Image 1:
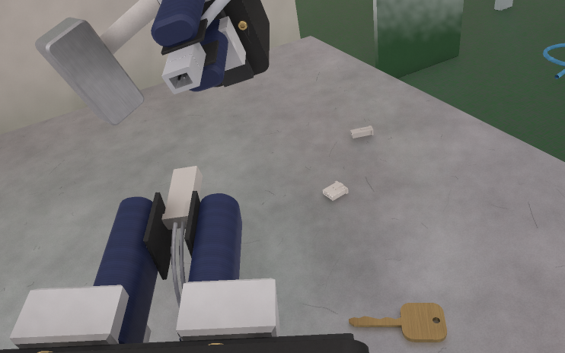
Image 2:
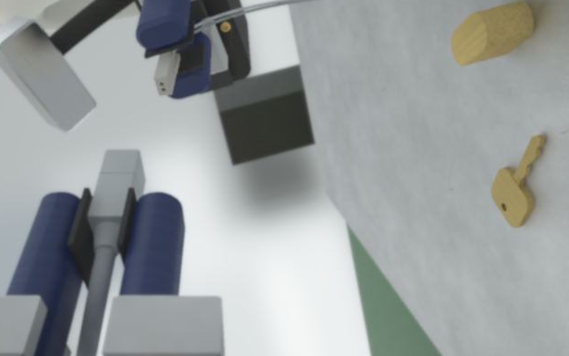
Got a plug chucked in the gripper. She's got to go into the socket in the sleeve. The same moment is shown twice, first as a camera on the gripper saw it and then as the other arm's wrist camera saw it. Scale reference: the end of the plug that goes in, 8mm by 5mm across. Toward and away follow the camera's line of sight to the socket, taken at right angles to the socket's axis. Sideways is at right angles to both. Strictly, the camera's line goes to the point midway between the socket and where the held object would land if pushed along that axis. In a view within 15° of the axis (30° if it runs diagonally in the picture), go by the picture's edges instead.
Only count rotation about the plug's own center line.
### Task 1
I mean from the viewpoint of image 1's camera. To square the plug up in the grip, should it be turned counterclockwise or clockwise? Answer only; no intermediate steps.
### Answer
clockwise

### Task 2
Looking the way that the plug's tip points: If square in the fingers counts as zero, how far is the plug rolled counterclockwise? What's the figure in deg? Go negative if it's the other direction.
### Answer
10
